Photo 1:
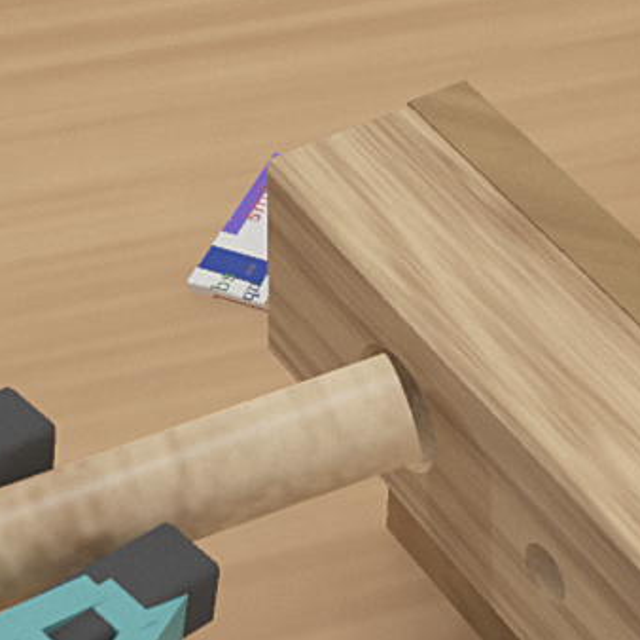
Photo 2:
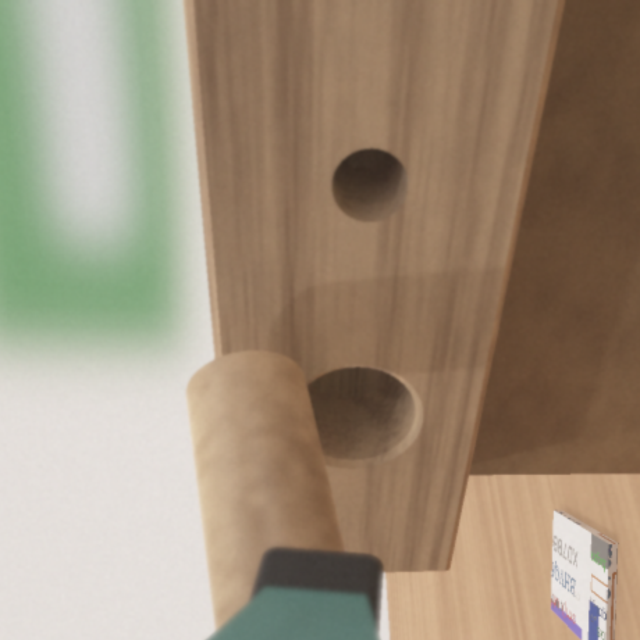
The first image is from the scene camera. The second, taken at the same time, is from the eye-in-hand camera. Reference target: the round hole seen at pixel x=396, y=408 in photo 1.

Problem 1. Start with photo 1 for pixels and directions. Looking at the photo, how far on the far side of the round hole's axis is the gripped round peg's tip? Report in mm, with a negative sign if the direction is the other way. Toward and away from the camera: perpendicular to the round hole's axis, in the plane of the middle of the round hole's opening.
-13.2

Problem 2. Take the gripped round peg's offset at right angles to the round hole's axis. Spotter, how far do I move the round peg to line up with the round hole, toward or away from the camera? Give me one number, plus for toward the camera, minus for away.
-13.2 mm

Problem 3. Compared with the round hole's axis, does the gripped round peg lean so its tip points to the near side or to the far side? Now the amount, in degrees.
Near side, 17 degrees

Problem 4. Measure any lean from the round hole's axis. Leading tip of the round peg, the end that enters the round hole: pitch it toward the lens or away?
Away

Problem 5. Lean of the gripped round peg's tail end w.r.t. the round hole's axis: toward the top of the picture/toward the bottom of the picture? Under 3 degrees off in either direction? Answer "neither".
Up

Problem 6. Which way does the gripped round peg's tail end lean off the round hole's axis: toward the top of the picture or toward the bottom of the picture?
Up
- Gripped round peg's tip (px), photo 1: (401, 406)
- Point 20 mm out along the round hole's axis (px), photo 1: (224, 488)
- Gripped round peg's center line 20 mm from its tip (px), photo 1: (199, 478)
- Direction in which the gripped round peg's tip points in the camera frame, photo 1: [0.93, -0.32, 0.18]
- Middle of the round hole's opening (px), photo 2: (355, 420)
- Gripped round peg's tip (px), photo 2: (246, 389)
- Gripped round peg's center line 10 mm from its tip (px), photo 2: (263, 484)
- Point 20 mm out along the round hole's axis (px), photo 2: (369, 575)
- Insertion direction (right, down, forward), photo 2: [-0.09, -0.64, 0.76]
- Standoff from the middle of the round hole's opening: 5.3 mm
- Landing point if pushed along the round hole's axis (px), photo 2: (249, 355)
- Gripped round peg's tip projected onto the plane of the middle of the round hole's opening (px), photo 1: (447, 385)
